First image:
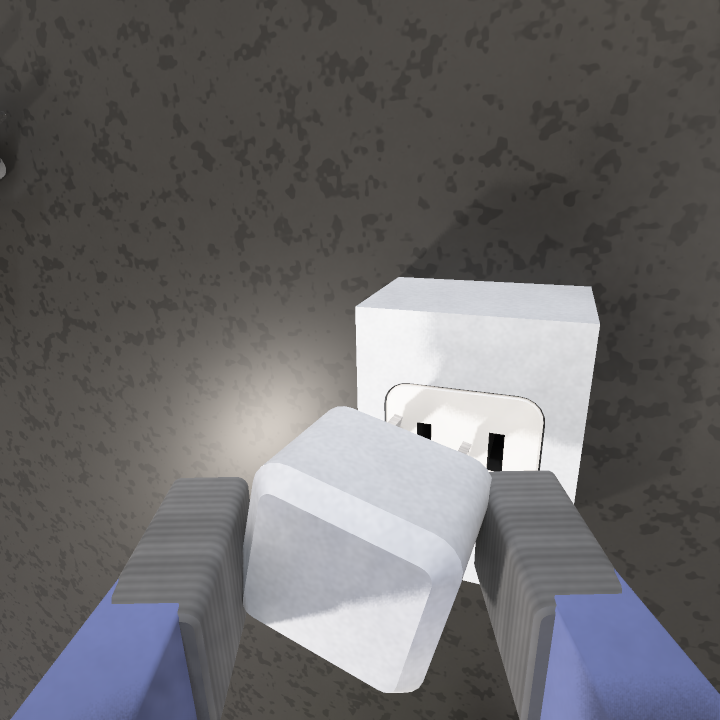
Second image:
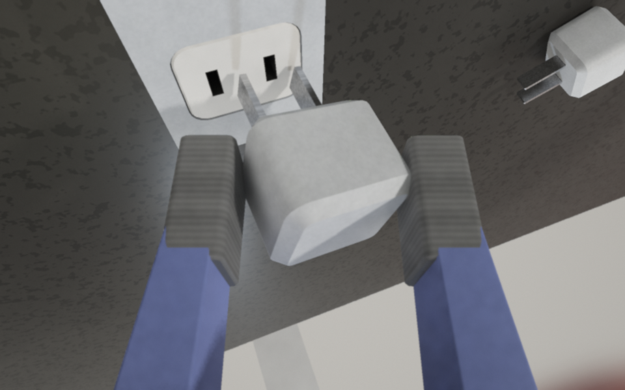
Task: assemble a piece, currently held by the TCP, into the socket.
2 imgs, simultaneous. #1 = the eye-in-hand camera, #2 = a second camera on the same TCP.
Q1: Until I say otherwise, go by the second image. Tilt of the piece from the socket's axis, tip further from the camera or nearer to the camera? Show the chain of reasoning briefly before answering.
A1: If it were straight, the piece would be seen about 47° from end-on
It's seen about 50° from end-on
Its rear end leans 50 - 47 = 3° further from the camera, so its tip points nearer to the camera
Answer: nearer

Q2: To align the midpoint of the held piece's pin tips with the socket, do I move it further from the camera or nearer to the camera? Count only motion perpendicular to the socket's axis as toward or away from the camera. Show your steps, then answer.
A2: The second image: tip at x=268, y=79, socket at x=243, y=75
The first image: tip at x=428, y=442, socket at x=458, y=447
Let g be the gap along the axis, d the offset away from the second image's camera, and s the offset to the right in the second image
s ≈ 4.9 mm
In the second image it looks 2.6 mm out along the axis: 0.72 g + 0.7 d - 0.03 s = 2.6
In the first image it looks 1.2 mm out along the axis: 0.51 g - 0.79 d + 0.35 s = 1.2
Solving: g = 2.0 mm, d = 1.9 mm
Answer: nearer

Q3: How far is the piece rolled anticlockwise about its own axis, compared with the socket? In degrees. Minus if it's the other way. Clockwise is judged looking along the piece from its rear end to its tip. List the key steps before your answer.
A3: Across its tip, its midline runs from x=237, y=84 to x=296, y=75
Matched to the socket, that would run from x=238, y=89 to x=297, y=70
So it's rolled about 13° clockwise
Answer: -13

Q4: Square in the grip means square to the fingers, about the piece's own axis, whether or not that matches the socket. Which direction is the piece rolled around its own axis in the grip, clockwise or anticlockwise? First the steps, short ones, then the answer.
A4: Across its tip, its midline runs from x=237, y=84 to x=296, y=75
Square in the fingers, that would run from x=238, y=89 to x=297, y=69
So it's rolled about 14° clockwise
Answer: clockwise

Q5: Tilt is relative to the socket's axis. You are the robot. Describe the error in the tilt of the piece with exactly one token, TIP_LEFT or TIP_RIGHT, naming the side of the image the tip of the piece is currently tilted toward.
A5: TIP_LEFT

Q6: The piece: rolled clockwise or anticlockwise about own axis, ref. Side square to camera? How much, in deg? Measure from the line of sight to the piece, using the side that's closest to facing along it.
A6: 27° clockwise

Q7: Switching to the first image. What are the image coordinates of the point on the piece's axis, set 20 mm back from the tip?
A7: x=388, y=502

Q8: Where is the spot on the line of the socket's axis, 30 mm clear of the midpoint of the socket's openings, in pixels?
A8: x=417, y=560

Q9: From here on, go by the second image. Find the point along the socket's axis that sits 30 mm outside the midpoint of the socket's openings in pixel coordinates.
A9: x=286, y=187

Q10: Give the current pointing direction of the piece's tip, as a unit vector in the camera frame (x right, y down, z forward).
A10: [-0.40, -0.83, 0.39]

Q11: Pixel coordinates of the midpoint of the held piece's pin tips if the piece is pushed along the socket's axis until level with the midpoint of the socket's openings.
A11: x=265, y=73

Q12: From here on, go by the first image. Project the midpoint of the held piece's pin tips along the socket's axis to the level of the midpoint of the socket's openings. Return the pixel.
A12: x=430, y=437
